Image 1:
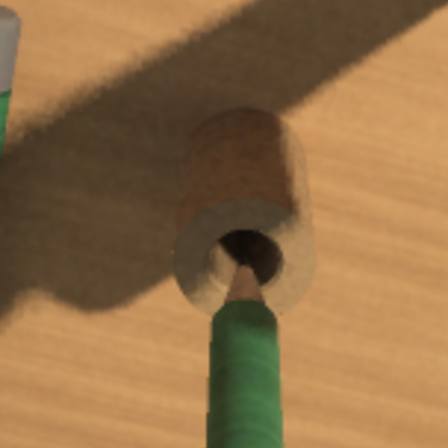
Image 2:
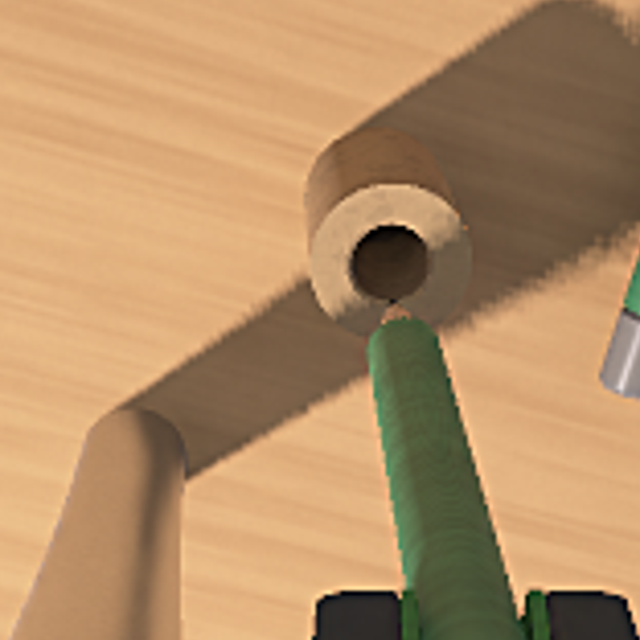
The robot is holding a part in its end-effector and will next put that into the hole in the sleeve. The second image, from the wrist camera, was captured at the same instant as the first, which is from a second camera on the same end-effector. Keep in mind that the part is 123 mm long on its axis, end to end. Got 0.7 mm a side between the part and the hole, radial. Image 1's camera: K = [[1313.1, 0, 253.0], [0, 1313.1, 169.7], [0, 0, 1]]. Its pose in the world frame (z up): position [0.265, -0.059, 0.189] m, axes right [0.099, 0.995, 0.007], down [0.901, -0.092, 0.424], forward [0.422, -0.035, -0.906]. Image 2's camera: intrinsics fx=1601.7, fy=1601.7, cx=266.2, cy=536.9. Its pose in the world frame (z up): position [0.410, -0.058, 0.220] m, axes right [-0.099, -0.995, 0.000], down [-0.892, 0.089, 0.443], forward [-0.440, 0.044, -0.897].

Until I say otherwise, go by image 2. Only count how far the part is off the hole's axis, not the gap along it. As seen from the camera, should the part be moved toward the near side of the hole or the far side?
near

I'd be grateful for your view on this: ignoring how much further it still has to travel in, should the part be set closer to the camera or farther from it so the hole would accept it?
closer
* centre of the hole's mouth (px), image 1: (244, 262)
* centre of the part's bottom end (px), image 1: (244, 257)
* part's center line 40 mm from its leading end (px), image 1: (244, 442)
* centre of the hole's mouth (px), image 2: (390, 264)
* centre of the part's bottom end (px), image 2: (392, 302)
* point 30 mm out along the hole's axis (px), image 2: (410, 347)
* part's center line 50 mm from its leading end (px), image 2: (431, 473)
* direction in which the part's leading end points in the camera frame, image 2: [0.00, -0.44, 0.90]
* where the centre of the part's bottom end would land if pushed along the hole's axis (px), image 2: (390, 290)
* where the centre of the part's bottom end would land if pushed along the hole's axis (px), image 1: (244, 241)
